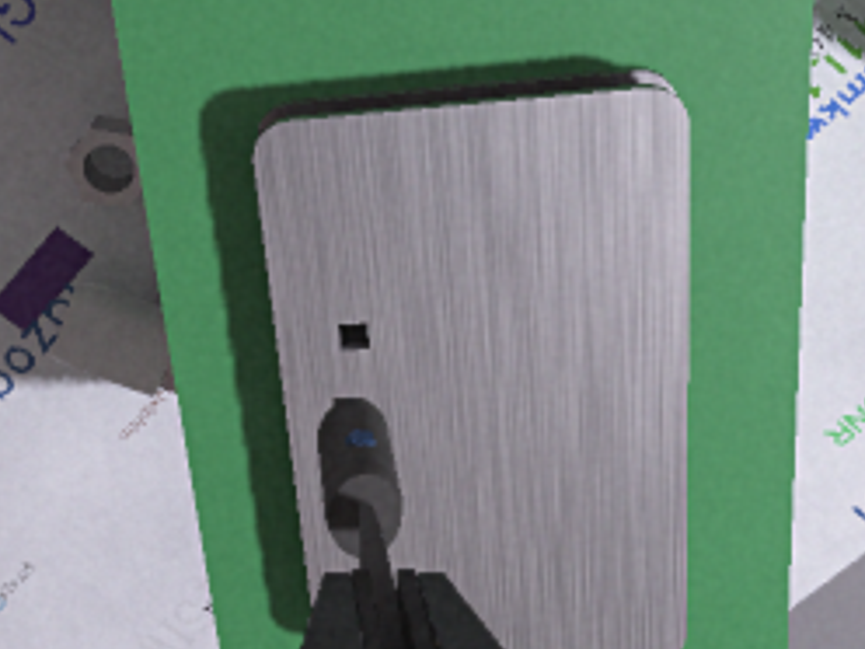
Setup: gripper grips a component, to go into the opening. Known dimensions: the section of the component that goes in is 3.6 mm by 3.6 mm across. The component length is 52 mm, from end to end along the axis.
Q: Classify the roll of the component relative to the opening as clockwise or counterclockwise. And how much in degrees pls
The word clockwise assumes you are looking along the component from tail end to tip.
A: Can't tell exactly from this view: somewhere between 28 degrees clockwise and 5 degrees counterclockwise. A closer look or another angle would help.
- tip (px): (348, 411)

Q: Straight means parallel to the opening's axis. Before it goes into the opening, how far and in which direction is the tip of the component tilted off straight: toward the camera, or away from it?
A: 3° away from the camera

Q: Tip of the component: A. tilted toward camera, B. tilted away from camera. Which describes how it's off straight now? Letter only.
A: B
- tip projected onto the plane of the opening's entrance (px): (350, 312)

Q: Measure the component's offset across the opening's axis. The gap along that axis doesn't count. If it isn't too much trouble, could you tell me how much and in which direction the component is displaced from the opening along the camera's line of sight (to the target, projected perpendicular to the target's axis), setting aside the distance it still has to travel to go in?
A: 3.6 mm toward the camera

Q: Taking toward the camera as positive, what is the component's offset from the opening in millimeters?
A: 3.6 mm
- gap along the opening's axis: 24.0 mm
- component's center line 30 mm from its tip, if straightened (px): (345, 583)

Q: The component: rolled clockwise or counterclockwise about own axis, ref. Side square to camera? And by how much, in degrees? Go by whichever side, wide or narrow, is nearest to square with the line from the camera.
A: Can't tell exactly from this view: probably between 29 degrees clockwise and 4 degrees counterclockwise. A closer look or another angle would help.
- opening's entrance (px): (354, 337)
